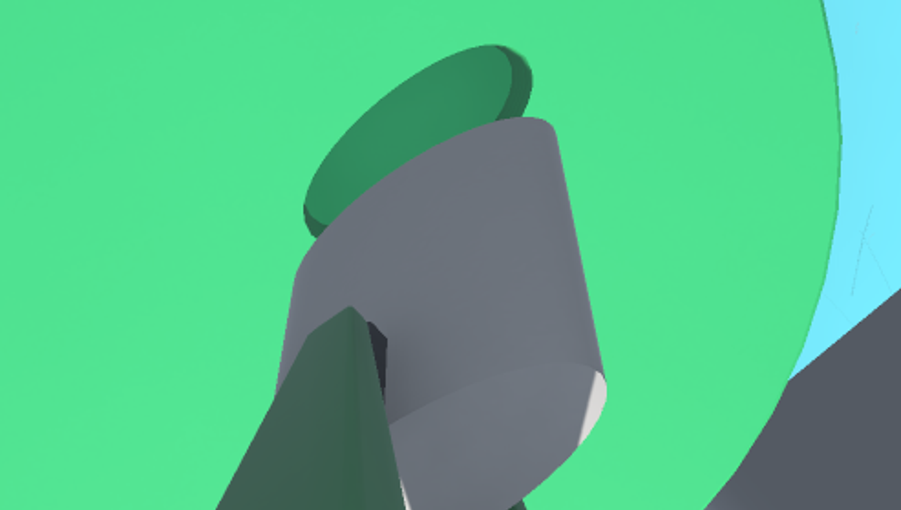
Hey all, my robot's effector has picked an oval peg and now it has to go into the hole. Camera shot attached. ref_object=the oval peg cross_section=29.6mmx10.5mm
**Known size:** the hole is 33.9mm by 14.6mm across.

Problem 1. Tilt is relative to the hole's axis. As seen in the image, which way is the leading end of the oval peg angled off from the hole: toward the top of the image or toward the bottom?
top
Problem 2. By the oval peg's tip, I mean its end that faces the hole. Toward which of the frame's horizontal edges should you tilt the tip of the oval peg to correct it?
Toward the bottom edge
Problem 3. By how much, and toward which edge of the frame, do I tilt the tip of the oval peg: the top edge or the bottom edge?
21° toward the bottom edge
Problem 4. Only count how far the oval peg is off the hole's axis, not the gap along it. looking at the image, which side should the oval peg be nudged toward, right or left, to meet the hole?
right
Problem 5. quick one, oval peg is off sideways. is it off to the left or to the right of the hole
to the left
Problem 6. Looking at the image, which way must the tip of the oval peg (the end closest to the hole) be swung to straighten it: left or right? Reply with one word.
left
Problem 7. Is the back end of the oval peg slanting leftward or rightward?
It slants leftward.
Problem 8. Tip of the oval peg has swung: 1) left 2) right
2
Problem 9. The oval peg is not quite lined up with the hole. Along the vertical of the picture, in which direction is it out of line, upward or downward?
Downward
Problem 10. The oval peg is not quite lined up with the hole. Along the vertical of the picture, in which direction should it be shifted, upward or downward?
Upward
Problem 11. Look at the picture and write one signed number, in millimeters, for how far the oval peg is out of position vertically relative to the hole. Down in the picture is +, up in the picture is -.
+2.9 mm
